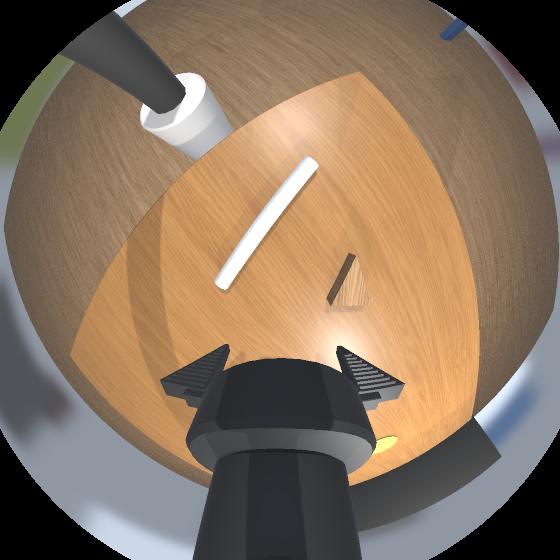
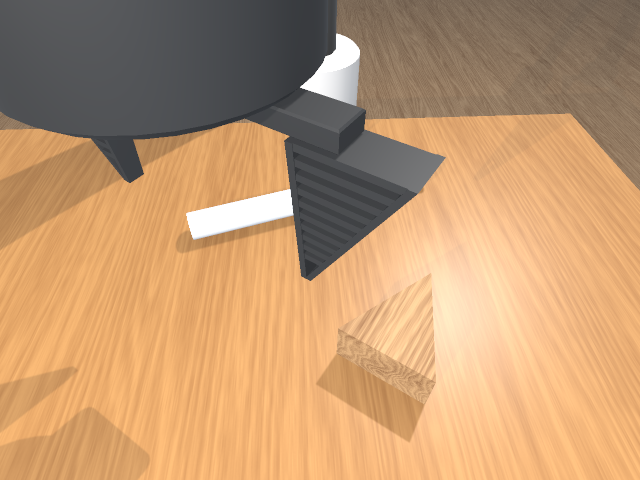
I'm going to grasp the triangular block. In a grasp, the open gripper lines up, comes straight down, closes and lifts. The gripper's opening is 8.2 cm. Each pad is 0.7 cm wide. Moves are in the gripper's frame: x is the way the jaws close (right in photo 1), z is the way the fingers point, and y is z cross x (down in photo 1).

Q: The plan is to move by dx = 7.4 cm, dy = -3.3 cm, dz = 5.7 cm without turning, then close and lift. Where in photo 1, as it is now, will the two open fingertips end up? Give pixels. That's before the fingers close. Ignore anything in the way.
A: [317, 286] and [392, 286]

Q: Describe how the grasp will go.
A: It's held firmly, and lifts cleanly.
